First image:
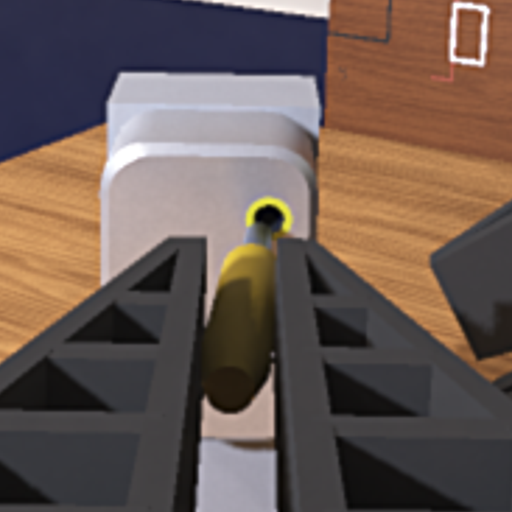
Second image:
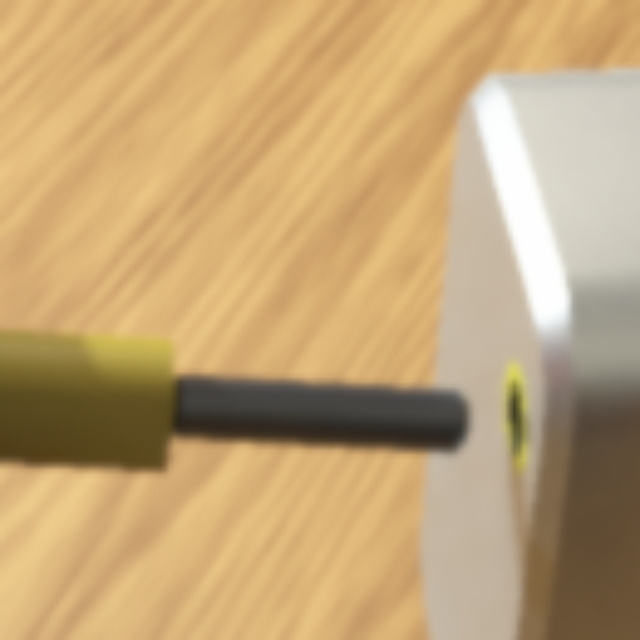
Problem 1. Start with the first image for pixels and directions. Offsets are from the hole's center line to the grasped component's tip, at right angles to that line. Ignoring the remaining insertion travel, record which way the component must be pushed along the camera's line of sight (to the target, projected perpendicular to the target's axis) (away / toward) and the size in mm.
Toward, 1 mm

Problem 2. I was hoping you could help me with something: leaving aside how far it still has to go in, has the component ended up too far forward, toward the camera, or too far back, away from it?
back

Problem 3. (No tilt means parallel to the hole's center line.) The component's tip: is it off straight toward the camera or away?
Away, by 5°.

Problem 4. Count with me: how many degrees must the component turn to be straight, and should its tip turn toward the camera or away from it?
5 degrees, toward the camera.

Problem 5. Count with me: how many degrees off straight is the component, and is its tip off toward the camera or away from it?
5 degrees, away from the camera.

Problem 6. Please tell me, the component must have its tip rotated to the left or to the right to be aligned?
To the left.

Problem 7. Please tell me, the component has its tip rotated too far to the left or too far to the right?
Too far to the right.

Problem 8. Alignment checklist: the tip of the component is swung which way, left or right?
right

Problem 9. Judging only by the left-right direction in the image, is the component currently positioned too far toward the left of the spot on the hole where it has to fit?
Yes
